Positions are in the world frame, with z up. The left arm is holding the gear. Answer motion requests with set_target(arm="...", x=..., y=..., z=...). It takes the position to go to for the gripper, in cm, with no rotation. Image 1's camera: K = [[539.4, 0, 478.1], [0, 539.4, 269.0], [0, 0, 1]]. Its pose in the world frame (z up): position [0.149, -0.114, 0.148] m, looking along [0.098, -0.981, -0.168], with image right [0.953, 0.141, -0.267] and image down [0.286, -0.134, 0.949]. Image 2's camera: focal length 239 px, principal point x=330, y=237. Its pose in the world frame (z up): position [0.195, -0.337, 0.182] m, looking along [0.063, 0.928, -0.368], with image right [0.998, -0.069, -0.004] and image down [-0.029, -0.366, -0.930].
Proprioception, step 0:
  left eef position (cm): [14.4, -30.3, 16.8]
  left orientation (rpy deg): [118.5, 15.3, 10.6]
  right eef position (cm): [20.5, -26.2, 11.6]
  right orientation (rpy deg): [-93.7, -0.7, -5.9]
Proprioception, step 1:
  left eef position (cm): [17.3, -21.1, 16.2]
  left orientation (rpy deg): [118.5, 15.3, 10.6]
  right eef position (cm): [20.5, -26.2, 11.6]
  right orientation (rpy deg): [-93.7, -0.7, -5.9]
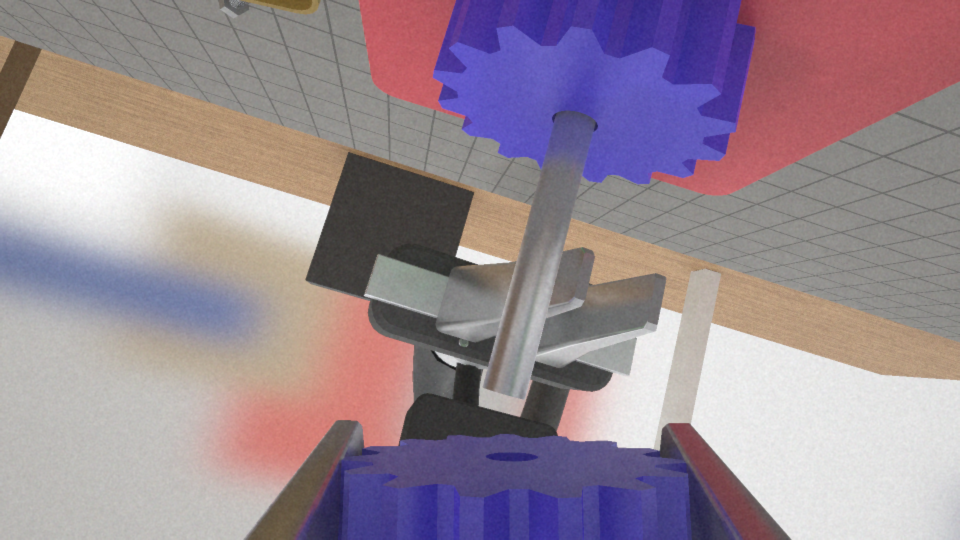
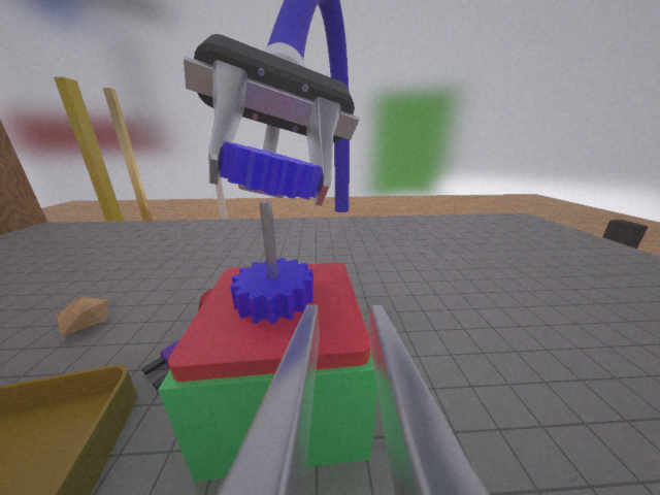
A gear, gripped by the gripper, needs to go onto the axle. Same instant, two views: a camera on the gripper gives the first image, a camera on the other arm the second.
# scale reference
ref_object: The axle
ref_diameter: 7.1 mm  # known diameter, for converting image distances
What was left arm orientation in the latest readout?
[118.5, 15.3, 10.6]

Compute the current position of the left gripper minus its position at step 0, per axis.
[2.9, 9.2, -0.6]
